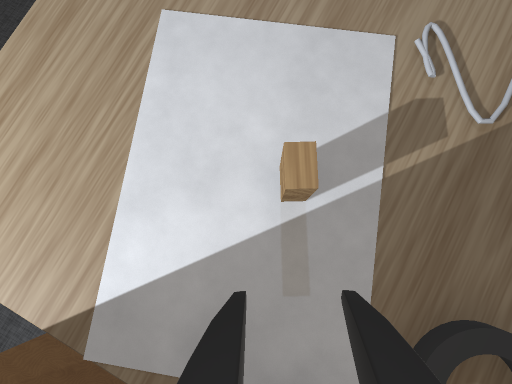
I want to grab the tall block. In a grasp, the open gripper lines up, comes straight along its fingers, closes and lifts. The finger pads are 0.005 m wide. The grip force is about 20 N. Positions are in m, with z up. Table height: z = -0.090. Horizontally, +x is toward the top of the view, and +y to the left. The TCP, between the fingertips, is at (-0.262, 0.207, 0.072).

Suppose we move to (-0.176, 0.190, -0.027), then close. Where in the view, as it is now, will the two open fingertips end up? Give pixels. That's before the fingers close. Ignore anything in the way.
(277, 152) and (326, 151)

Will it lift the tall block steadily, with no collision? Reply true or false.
true

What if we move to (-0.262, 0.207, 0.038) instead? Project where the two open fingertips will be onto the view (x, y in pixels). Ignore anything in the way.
(250, 282) and (324, 281)
